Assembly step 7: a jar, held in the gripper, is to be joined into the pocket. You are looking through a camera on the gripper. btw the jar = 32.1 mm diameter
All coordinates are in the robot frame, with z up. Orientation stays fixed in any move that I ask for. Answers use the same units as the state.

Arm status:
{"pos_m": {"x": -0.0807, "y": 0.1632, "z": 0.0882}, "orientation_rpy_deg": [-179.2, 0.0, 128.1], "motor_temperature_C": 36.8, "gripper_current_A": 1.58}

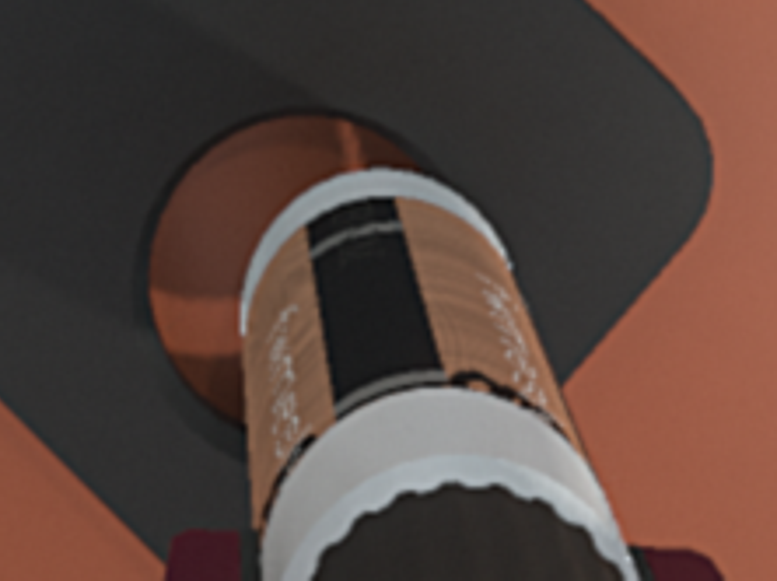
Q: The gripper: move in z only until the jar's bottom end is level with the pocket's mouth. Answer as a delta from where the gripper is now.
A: {"x": 0.0000, "y": 0.0000, "z": -0.0026}
